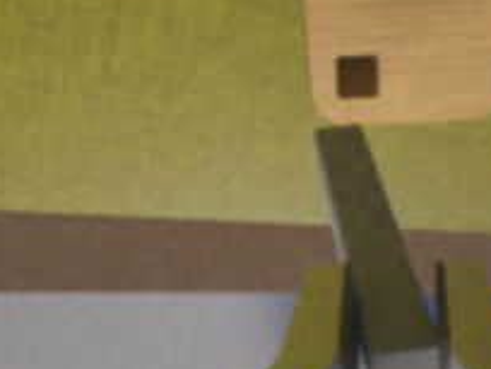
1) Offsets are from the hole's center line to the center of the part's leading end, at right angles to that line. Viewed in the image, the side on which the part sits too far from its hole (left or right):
Left

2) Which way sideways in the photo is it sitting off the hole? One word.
left

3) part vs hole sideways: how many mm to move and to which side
5 mm, right

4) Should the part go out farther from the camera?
No

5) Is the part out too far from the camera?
Yes

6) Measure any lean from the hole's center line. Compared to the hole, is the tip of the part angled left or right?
Left.

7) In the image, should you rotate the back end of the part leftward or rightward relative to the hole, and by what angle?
Leftward, 6°

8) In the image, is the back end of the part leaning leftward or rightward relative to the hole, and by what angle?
Rightward, 6°
